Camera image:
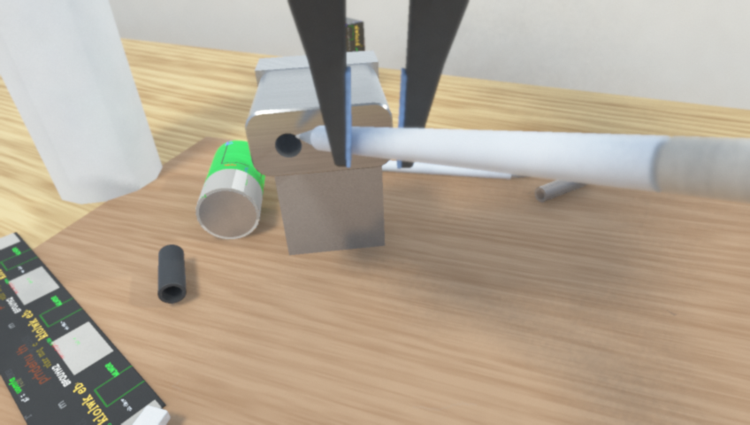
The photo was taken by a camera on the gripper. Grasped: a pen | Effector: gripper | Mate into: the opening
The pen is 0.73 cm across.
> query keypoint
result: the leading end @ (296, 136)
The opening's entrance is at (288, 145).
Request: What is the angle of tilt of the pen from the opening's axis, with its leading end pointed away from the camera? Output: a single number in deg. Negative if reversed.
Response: 25
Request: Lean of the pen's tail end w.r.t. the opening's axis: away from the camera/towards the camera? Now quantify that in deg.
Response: towards, 25°
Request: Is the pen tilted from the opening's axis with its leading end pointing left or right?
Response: left
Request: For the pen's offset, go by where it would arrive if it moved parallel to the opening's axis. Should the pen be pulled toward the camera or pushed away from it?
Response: pushed
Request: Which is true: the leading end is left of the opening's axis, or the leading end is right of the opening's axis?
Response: right
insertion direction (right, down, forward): [-0.11, -0.54, 0.83]
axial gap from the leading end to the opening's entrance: 4 mm
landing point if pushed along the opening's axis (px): (297, 131)
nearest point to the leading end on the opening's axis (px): (287, 150)
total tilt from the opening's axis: 35°
